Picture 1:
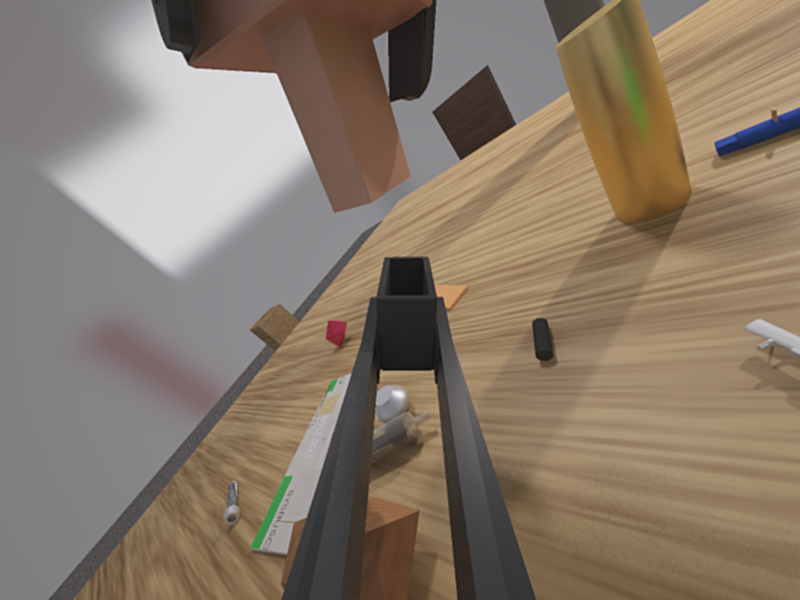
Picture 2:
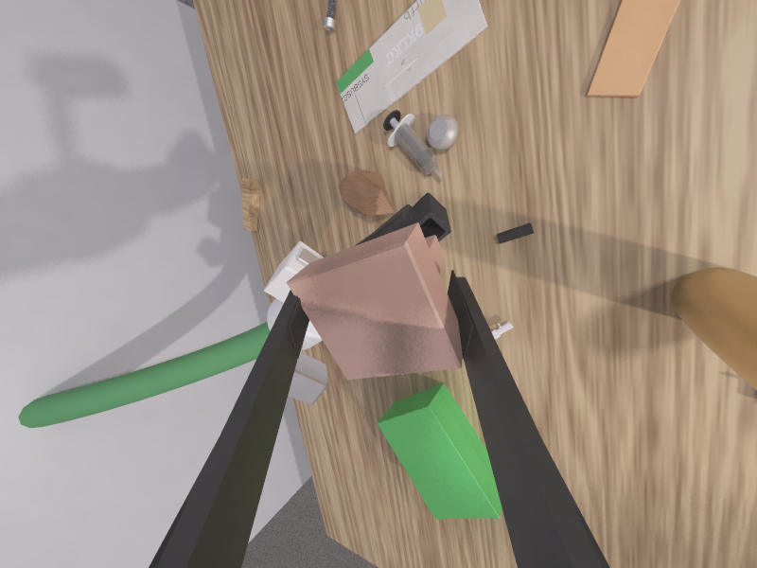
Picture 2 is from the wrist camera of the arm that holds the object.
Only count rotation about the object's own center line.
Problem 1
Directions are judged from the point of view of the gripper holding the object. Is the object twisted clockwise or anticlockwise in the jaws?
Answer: anticlockwise

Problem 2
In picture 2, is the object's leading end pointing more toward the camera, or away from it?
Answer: away

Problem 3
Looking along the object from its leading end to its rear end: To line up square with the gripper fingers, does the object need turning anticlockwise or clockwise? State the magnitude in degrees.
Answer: 26° anticlockwise
